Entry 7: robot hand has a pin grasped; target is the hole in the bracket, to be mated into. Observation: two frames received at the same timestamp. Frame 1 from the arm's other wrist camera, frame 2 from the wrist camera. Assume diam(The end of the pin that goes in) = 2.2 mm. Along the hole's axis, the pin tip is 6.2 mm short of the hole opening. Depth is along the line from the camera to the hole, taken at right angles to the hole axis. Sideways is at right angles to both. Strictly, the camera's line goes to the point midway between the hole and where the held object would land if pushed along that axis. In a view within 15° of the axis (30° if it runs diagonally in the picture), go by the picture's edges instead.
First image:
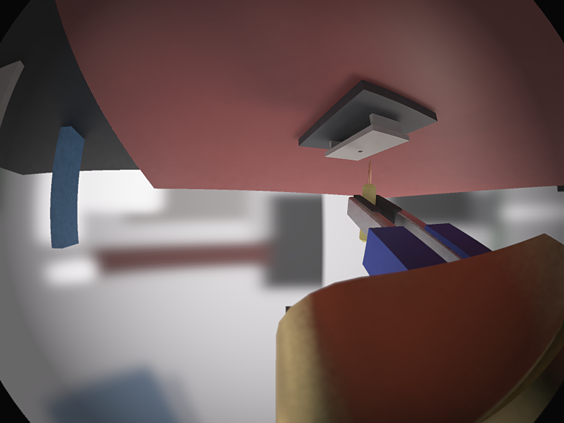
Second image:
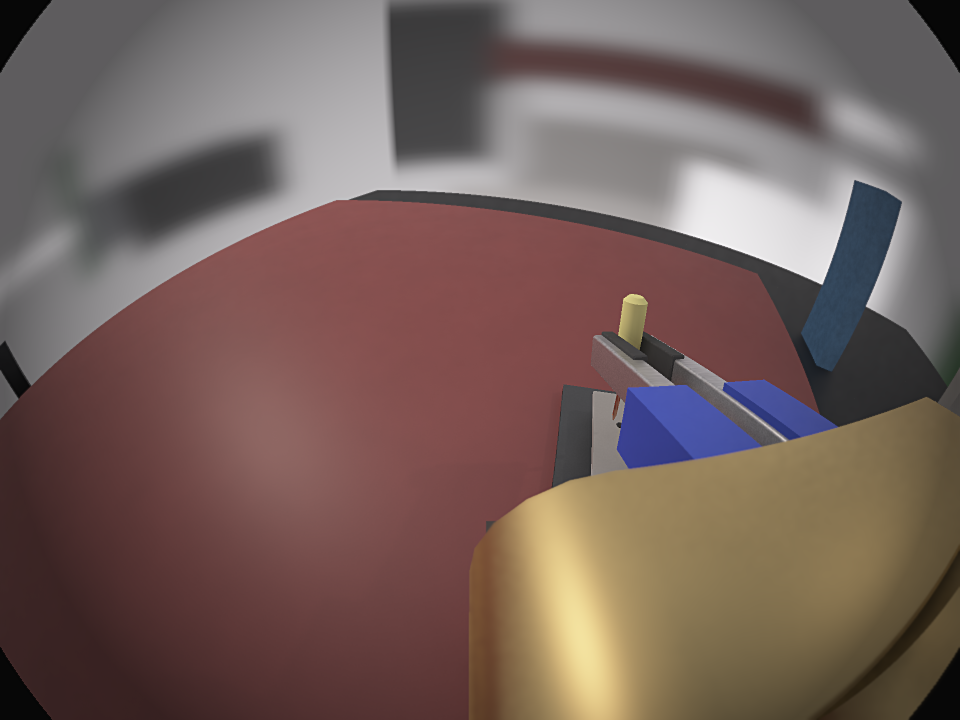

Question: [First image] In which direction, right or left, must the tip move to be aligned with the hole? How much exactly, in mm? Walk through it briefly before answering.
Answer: Tip at (370, 159), hole at (360, 151)
Gap along the axis ≈ 6.2 mm
Pushed straight in, it lands at (369, 151)
Its miss has a component of 8.9 px right
Scale that way ≈ 1.37 px/mm
Offset = 8.9 / 1.37 = 6.5 mm
=> left, 6.5 mm

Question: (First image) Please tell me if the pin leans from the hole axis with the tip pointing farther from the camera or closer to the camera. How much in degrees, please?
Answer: closer, 11 degrees

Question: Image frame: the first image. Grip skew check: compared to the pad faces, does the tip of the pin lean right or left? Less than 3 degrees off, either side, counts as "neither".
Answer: neither

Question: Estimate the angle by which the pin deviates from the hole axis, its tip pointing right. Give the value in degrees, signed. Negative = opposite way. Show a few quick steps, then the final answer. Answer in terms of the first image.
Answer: Tip at (370, 159)
50 mm back along its center line: (366, 228)
If it were straight, that would be at (373, 231)
The difference has a component of 6.4 px left
At about 1.36 px/mm, that's 6.4 / 1.36 = 4.7 mm
Its rear end leans asin(4.7 / 50) = 5° that way, so its tip points right
=> 5
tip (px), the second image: (613, 420)
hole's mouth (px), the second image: (620, 424)
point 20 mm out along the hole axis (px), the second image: (631, 395)
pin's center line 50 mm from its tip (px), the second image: (632, 319)
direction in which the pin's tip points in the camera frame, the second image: [0.01, 0.90, 0.44]
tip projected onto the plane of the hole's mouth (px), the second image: (609, 428)
